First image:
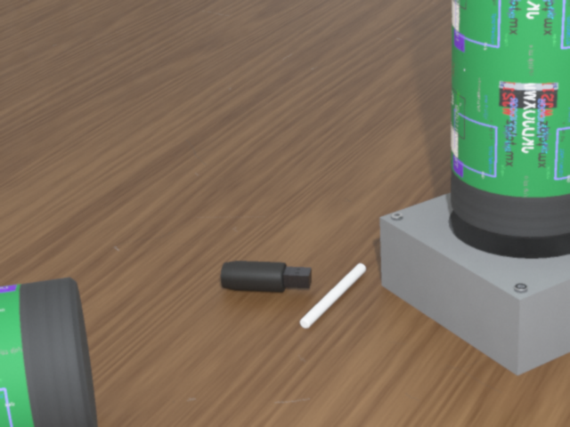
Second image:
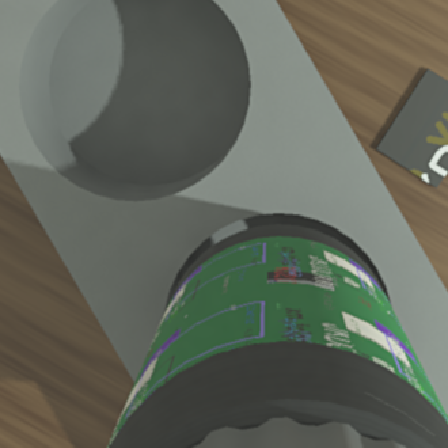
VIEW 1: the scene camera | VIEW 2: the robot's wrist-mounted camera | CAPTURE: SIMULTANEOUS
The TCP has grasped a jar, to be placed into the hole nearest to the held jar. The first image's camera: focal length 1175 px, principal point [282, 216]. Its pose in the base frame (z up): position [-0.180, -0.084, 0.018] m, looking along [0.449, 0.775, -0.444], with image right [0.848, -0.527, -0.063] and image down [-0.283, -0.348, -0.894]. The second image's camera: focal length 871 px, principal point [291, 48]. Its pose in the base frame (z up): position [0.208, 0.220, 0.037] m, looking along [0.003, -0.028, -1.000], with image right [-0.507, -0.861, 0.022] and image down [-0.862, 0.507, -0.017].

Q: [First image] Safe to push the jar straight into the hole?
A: Yes. It's lined up and straight, so push it straight in.
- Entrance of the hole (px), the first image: [526, 221]
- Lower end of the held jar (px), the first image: [526, 206]
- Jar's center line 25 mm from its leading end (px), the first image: [528, 153]
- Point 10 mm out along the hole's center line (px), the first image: [526, 201]
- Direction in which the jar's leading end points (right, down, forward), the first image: [0.06, 0.89, 0.45]
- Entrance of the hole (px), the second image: [278, 329]
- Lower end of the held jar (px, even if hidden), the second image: [278, 338]
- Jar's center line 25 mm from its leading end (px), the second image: [279, 368]
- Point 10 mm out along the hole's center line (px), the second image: [278, 339]
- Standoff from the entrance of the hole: 7.6 mm
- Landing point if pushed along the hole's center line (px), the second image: [278, 329]
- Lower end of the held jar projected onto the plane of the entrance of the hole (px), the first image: [525, 221]
